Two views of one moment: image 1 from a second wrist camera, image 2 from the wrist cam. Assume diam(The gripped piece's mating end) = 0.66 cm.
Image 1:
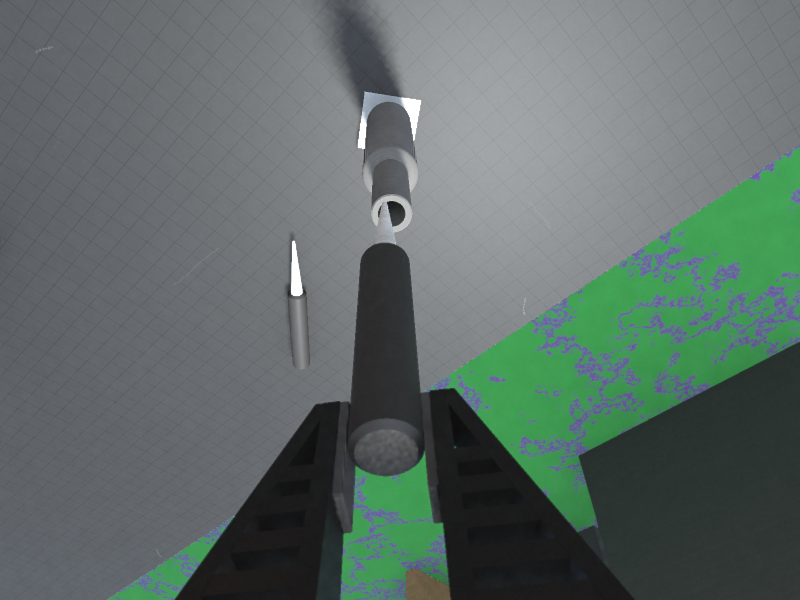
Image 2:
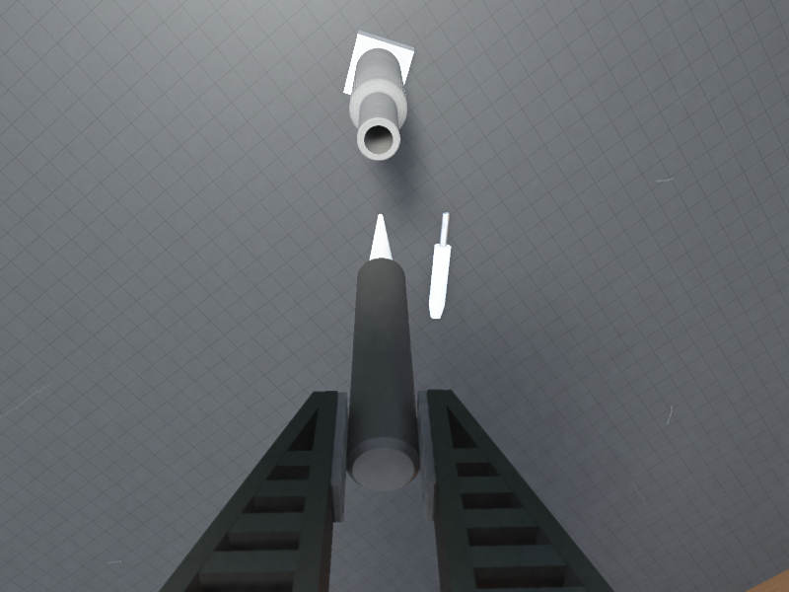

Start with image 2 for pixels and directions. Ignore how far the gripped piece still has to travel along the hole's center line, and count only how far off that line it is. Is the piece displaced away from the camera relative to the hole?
Yes
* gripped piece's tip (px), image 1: (384, 203)
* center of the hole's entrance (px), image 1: (391, 214)
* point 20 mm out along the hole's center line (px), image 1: (392, 241)
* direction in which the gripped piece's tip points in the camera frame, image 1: [-0.02, -0.51, 0.86]
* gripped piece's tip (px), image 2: (380, 216)
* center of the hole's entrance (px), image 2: (378, 140)
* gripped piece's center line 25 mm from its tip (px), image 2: (381, 257)
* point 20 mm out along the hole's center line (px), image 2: (378, 160)
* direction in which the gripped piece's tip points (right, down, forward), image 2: [-0.02, -0.51, 0.86]
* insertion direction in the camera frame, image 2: [-0.02, -0.51, 0.86]
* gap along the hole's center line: 25.7 mm
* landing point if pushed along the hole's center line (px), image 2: (380, 183)
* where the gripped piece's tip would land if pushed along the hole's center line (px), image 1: (384, 172)
